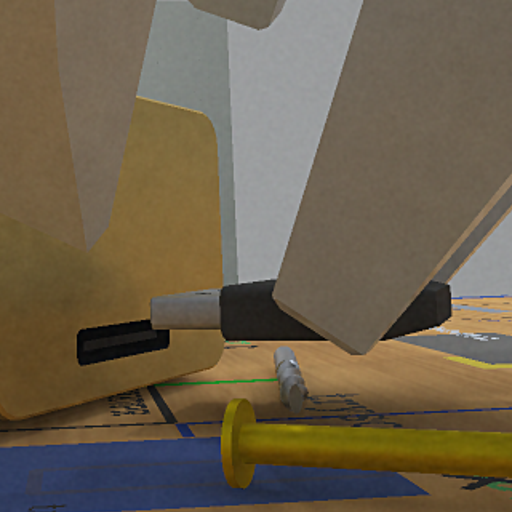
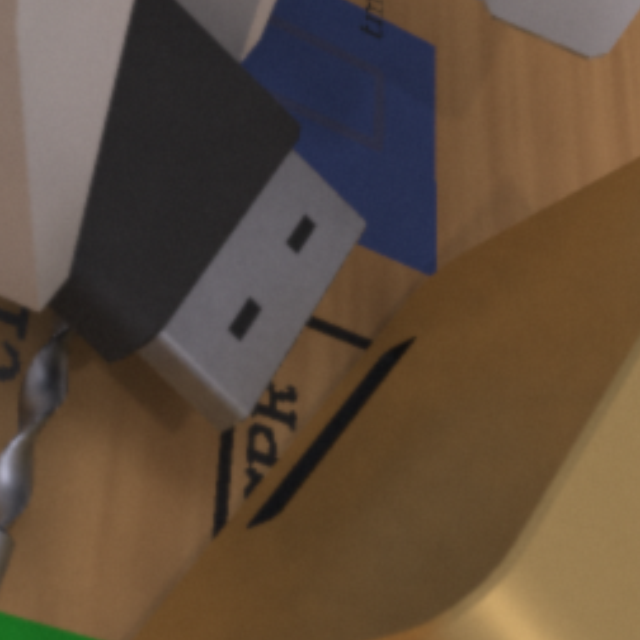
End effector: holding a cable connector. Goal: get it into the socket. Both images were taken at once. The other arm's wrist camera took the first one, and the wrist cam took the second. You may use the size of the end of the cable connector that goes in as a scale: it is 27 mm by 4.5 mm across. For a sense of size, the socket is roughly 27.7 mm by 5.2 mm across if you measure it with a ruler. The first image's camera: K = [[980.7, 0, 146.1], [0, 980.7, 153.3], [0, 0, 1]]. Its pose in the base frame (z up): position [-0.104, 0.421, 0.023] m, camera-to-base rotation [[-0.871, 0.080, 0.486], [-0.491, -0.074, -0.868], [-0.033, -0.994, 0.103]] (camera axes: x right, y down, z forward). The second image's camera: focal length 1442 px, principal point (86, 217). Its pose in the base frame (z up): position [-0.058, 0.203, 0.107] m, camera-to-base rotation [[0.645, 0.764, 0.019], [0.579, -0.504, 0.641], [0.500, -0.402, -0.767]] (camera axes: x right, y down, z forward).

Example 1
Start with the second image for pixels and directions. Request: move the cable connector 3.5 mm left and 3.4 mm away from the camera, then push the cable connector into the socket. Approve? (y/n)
No. Swing the cable connector's tail end 5.3 deg right and 5.0 deg away from the camera, pivoting on its leading end. Then make that move, and push it straight in.
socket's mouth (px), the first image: (126, 339)
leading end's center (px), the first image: (183, 307)
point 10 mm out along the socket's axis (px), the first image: (184, 340)
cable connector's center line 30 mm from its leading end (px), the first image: (389, 304)
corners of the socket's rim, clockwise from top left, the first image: (76, 329), (168, 316), (170, 347), (77, 367)
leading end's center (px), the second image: (298, 323)
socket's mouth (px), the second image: (335, 427)
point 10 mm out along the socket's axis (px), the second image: (264, 343)
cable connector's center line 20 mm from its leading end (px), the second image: (137, 165)
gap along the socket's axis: 10.1 mm
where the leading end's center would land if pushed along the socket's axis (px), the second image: (371, 409)
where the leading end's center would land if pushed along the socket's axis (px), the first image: (125, 307)
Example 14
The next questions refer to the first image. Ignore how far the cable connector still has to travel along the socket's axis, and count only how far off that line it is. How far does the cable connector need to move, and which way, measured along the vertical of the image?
4.8 mm toward the bottom
